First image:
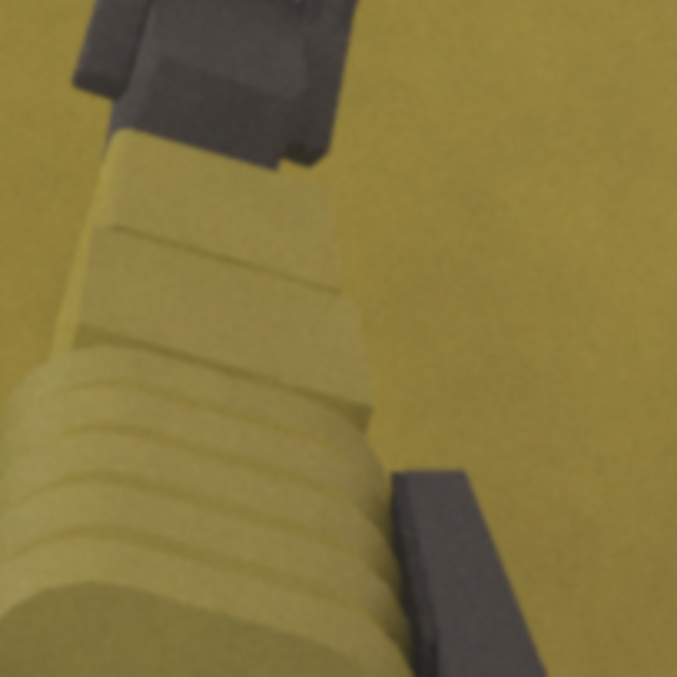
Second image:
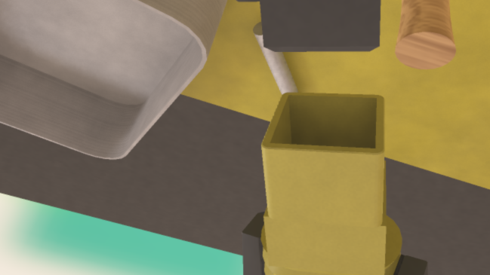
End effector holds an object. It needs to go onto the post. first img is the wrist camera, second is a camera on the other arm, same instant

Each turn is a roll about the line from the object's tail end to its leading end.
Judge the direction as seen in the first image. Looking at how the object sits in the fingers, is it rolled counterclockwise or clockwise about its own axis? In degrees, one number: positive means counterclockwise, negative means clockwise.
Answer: -16
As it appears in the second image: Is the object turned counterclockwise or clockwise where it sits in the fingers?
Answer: counterclockwise
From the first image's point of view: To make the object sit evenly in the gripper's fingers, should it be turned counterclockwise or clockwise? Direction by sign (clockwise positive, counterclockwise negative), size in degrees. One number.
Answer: -16
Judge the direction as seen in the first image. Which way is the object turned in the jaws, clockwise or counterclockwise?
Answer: clockwise
